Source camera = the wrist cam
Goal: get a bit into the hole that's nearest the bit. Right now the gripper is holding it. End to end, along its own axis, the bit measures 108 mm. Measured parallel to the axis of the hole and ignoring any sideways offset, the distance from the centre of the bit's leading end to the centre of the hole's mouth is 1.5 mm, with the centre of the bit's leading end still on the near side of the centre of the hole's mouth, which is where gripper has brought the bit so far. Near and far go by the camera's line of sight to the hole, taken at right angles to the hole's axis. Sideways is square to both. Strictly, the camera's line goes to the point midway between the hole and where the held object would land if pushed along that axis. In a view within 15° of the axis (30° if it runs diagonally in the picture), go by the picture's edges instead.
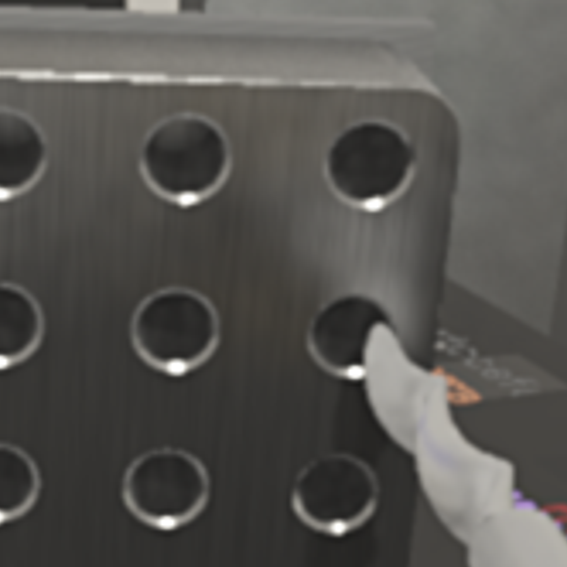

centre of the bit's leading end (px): (384, 356)
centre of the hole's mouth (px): (352, 335)
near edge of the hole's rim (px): (336, 302)
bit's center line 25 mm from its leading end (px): (430, 425)
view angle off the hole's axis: 23 degrees
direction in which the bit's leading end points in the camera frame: [-0.06, -0.37, 0.93]
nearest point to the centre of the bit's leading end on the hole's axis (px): (353, 339)
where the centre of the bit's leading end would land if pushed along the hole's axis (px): (383, 353)
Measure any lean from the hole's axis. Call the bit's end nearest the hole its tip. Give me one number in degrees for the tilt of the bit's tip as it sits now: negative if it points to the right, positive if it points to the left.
+4°
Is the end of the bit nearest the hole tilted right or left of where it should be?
left
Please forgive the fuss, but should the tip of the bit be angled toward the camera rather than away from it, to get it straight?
No
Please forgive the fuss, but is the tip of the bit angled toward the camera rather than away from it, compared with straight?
Yes
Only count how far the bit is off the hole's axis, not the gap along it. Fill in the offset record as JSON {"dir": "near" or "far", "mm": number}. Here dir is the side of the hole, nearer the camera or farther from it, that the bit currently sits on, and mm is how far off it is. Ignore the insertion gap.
{"dir": "far", "mm": 5}
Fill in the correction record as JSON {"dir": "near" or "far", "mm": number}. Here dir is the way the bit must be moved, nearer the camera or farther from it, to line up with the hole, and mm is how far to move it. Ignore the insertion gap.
{"dir": "near", "mm": 5}
